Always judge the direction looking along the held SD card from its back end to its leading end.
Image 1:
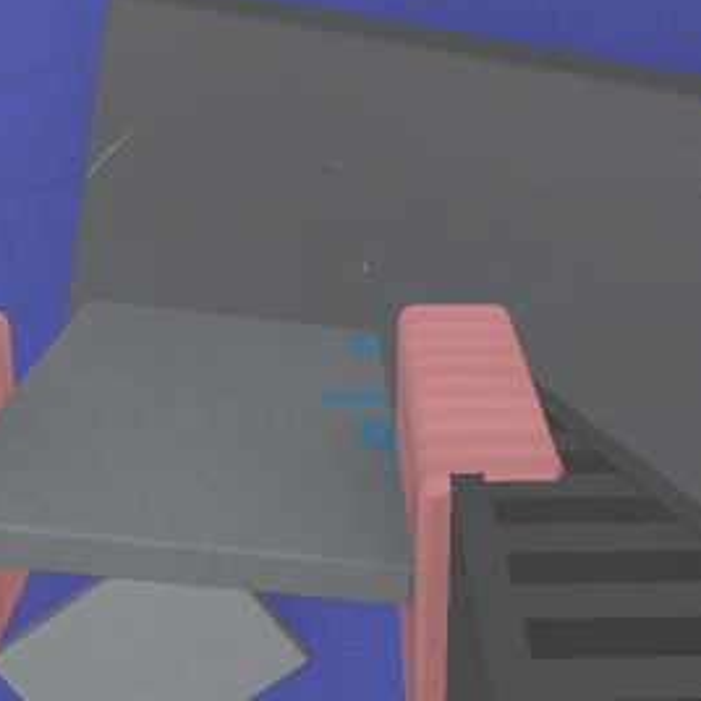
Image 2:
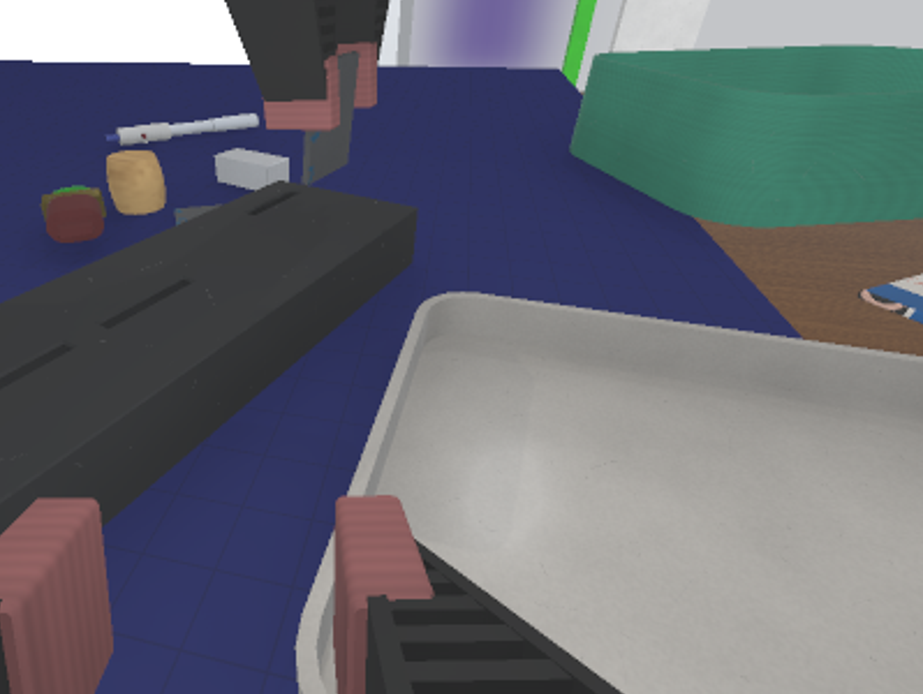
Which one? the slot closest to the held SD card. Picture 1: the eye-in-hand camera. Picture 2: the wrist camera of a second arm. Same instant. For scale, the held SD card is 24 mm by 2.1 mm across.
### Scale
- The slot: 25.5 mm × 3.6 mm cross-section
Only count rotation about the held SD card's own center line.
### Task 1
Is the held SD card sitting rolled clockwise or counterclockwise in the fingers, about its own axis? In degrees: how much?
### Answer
clockwise, 8 degrees
